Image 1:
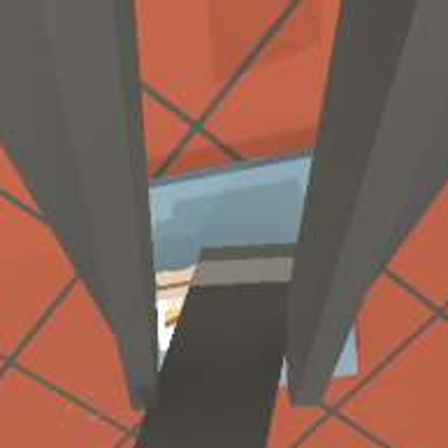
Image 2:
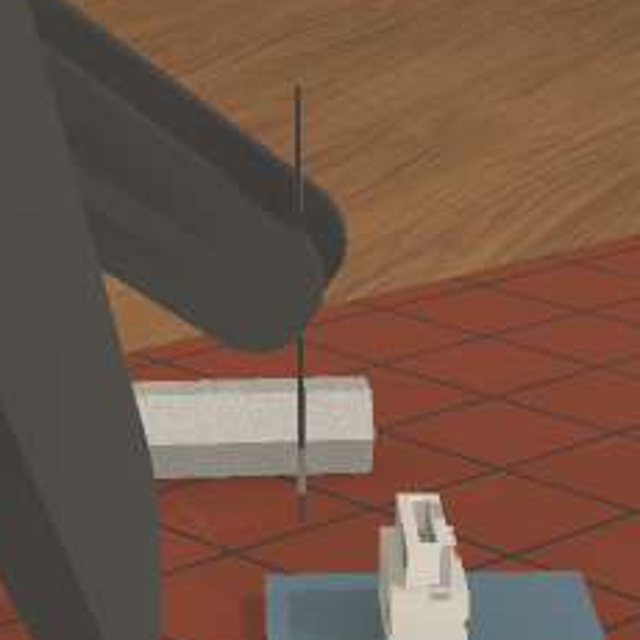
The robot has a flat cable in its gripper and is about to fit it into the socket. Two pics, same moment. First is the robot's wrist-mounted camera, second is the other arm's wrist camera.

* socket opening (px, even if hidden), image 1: (229, 332)
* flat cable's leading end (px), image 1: (253, 248)
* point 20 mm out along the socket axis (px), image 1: (237, 411)
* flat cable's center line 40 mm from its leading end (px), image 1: (204, 426)
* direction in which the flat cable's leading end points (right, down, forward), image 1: [0.20, -0.66, 0.73]
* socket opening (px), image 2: (423, 519)
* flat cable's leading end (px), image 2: (302, 491)
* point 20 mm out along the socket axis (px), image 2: (425, 353)
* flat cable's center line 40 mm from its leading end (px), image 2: (298, 173)
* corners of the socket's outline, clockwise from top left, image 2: (411, 497), (425, 497), (435, 541), (420, 541)
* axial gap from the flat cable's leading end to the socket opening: 1.7 mm
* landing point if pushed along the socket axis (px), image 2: (302, 504)
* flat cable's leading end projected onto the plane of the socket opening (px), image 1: (252, 242)
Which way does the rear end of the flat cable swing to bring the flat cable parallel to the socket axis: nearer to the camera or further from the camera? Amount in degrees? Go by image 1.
0 degrees
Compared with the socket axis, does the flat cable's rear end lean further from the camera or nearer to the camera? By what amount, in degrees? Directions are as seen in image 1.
0 degrees
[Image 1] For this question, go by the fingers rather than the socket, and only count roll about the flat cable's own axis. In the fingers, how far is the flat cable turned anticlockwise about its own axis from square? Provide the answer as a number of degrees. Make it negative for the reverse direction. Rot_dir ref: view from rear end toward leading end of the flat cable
8
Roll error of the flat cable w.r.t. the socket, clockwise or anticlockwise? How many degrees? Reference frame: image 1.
clockwise, 2 degrees
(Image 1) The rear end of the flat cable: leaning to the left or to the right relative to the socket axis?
left
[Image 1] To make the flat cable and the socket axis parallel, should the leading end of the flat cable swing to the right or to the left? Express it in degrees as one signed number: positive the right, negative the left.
-12
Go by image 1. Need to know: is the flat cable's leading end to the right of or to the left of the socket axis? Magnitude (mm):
right, 4.9 mm
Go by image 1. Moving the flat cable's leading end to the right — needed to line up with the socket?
no
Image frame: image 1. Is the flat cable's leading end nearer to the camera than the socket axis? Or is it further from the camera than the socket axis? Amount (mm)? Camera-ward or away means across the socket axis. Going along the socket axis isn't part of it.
nearer, 14.4 mm
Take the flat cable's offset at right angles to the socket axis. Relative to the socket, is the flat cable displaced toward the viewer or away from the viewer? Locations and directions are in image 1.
Toward the viewer
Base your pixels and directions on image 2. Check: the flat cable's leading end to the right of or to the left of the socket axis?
left
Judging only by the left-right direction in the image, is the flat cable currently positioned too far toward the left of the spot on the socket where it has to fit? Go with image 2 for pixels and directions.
Yes
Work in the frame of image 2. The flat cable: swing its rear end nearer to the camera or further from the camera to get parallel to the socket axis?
further
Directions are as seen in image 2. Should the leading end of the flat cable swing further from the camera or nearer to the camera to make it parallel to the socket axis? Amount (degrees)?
nearer, 12 degrees
